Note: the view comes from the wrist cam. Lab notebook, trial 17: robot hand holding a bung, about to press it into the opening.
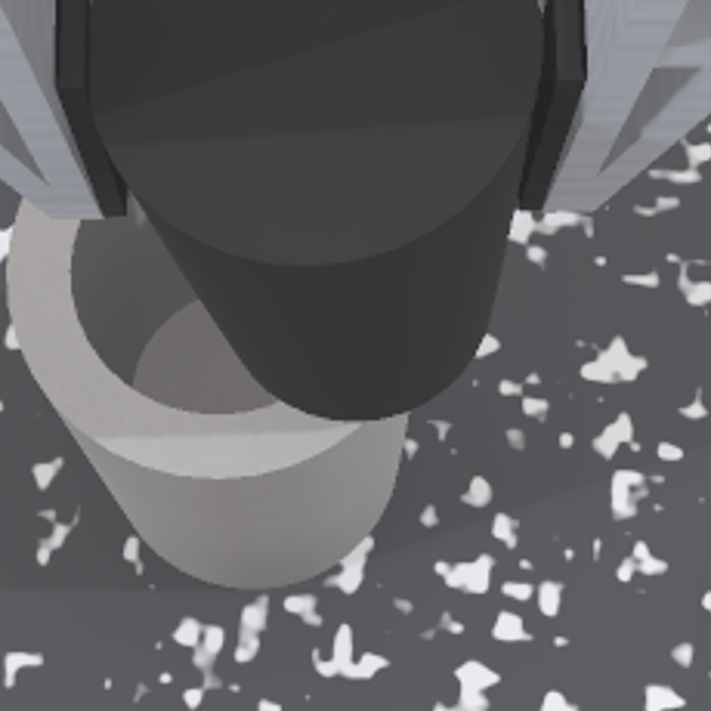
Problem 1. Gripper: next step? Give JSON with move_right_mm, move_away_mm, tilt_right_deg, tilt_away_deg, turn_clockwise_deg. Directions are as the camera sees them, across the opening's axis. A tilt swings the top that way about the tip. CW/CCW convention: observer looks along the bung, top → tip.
{"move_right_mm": -10.2, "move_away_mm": 3.4, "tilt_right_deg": 4, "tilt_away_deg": 0, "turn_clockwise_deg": 0}
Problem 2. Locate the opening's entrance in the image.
(219, 269)
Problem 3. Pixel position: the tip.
(356, 288)
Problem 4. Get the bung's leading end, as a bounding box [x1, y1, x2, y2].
[220, 158, 494, 421]
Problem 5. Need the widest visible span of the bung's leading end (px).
274 px
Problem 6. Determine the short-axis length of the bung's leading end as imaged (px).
261 px
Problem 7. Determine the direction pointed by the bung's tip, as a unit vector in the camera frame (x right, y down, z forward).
[0.08, 0.18, 0.98]
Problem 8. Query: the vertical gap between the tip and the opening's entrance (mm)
3.4 mm
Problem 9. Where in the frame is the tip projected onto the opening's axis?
(216, 255)
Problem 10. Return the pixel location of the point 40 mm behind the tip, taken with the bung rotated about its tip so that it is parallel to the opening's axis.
(368, 49)
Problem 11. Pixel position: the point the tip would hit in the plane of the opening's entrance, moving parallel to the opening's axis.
(356, 301)
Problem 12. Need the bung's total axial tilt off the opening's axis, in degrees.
4.1°
